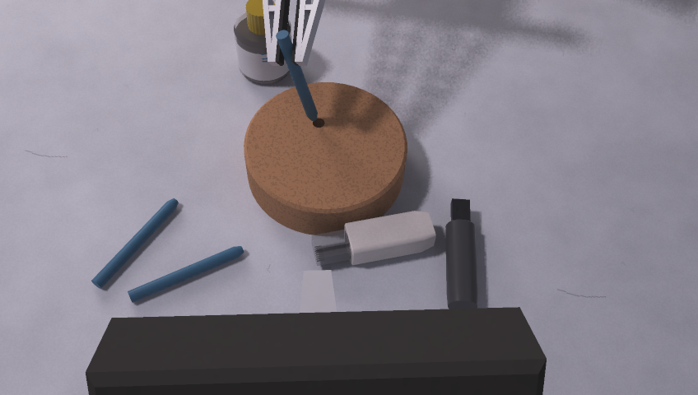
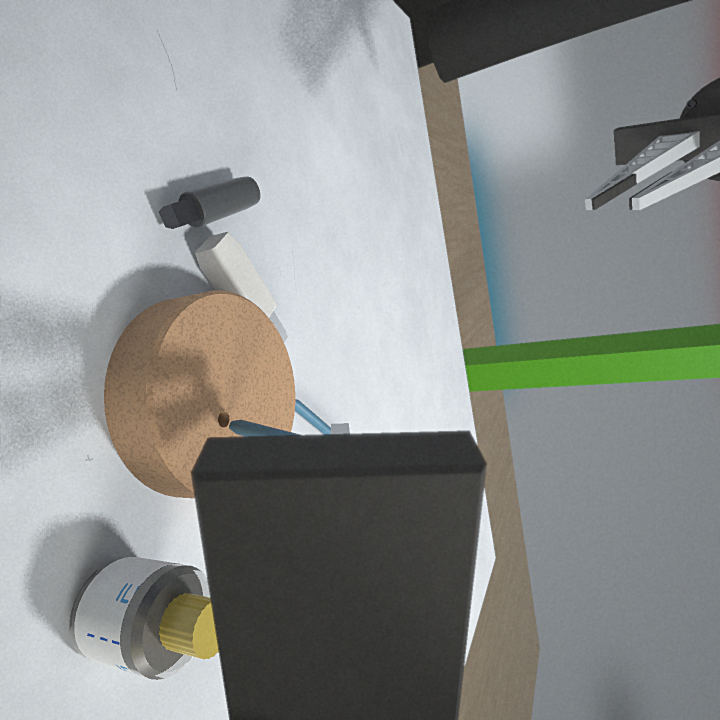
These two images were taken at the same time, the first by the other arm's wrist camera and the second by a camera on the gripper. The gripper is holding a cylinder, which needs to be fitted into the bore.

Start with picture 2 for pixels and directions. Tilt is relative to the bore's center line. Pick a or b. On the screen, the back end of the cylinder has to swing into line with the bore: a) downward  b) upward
b
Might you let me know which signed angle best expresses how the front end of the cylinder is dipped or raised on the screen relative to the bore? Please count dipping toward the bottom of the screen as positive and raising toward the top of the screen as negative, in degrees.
-13.4°
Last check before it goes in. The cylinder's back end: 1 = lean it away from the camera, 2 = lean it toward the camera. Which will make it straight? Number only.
2
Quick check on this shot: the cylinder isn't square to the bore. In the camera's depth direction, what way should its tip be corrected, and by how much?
Away from the camera, 5.7°
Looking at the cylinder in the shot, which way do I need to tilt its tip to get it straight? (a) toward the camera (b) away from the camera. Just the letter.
b
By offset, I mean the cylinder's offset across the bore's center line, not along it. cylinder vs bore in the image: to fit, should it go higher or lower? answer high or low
high
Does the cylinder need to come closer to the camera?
Yes.
